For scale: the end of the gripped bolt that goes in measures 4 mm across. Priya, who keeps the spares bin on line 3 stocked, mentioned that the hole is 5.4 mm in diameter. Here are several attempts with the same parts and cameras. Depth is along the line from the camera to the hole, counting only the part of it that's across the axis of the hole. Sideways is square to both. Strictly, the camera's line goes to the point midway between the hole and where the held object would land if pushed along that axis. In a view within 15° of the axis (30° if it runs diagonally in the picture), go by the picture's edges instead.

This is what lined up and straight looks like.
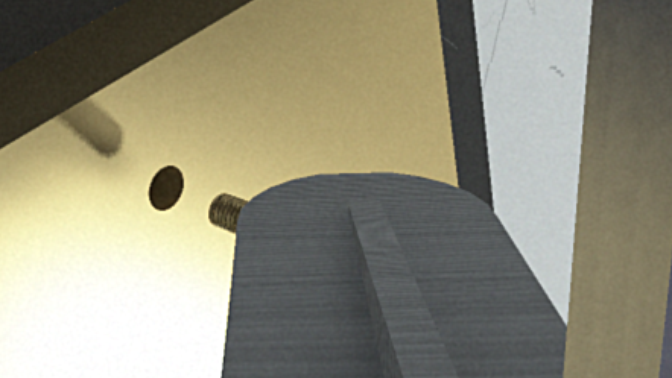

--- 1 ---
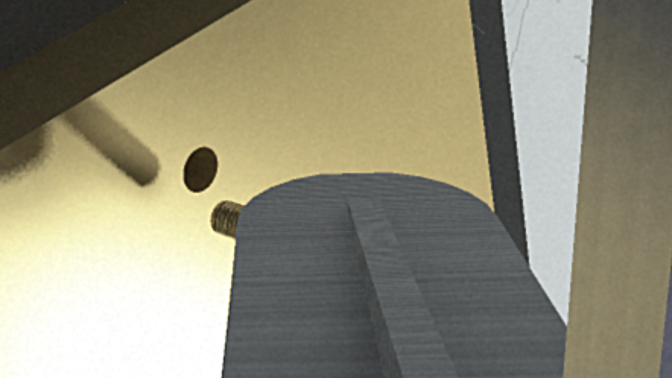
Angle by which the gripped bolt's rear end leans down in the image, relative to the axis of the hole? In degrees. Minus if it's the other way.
-1

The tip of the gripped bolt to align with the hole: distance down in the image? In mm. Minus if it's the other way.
-4.1

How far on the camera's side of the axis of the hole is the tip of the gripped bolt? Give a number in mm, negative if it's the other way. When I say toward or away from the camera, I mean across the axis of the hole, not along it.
0.5

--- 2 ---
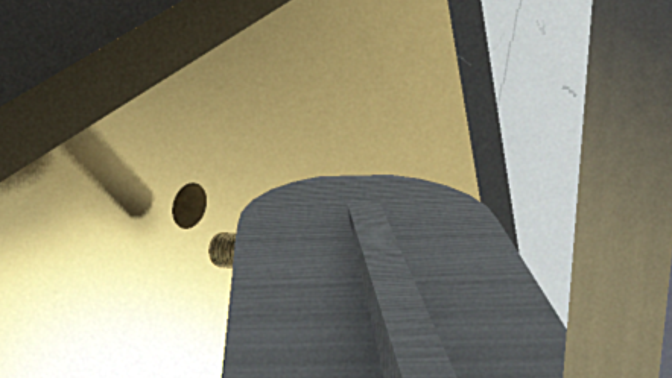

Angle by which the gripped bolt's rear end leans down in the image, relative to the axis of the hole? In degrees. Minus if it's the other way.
-9

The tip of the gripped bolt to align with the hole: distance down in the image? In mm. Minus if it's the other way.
-3.6

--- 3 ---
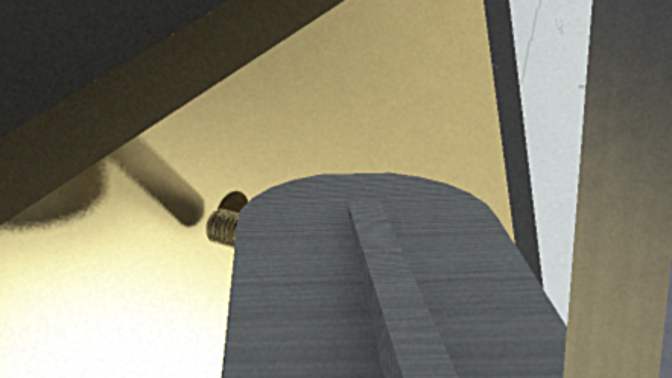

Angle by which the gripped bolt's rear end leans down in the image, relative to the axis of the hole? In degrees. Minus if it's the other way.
-3

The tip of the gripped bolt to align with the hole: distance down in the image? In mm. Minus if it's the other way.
-1.8

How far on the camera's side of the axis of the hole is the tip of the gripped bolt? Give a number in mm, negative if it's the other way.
4.0

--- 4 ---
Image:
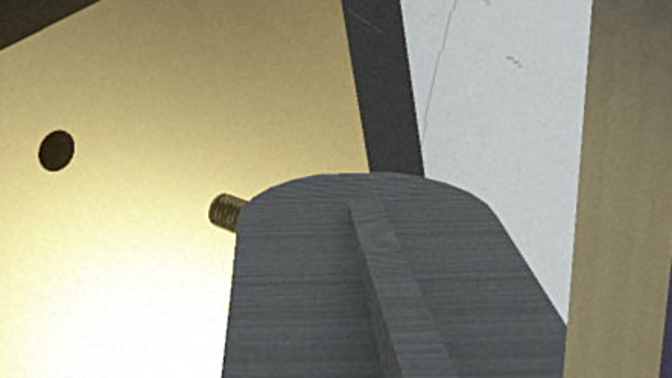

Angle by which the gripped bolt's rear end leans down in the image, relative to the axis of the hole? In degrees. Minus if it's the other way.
-2

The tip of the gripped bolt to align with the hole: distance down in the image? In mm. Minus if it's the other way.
1.6

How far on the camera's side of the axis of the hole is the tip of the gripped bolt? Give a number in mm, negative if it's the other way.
-2.2

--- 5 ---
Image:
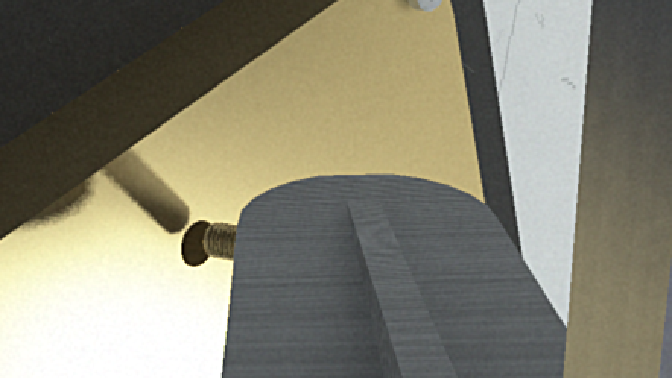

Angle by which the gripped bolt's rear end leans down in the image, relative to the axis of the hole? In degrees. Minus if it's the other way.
-7

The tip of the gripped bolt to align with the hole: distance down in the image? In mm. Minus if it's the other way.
1.0

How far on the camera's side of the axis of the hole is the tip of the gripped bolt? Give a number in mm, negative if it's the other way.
0.9

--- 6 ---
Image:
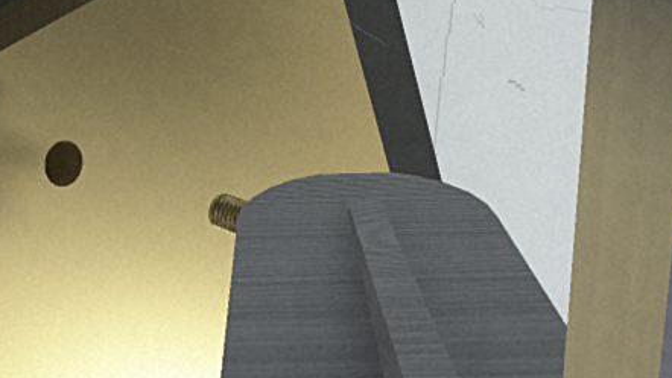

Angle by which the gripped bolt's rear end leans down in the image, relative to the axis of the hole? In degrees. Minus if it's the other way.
7

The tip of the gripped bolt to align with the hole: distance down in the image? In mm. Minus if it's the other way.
-1.6

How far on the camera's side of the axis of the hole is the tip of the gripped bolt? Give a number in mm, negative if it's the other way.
-8.6

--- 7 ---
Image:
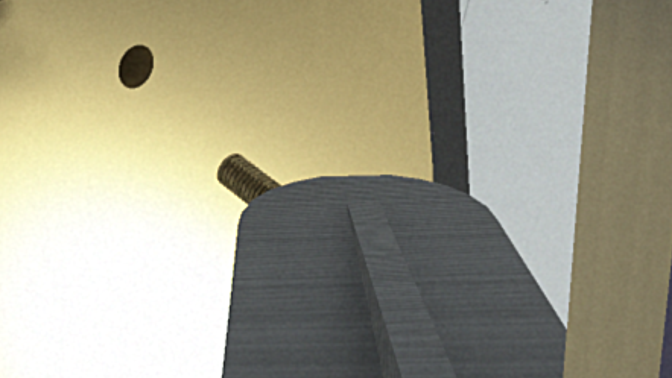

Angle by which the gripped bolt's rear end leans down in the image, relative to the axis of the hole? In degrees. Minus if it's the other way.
10

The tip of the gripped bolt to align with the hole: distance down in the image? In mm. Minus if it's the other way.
-6.3
